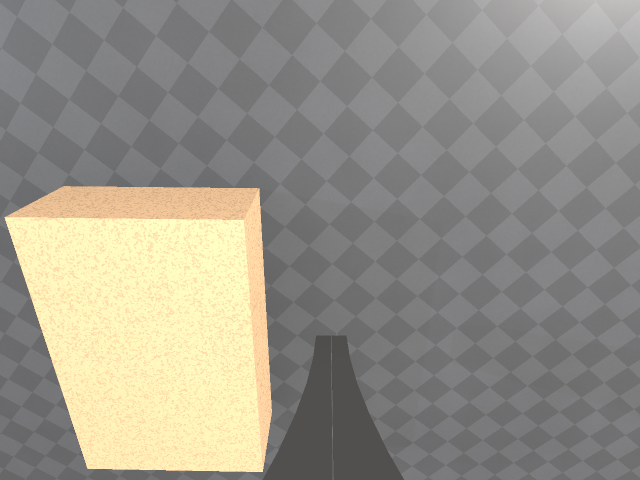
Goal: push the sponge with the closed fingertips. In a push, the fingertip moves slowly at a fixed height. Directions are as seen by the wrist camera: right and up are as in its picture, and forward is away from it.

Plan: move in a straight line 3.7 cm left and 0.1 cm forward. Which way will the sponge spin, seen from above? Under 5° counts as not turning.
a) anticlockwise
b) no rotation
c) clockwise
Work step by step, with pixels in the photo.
The push goes from [331, 355] to [217, 356].
In the photo, it goes mostly left.
The center of mass is at [168, 336]. Projected to the push's height, it's at [159, 353].
The push's line passes through the center of mass.
Pushing left, through the center of mass, slides it with almost no turn.
Answer: b
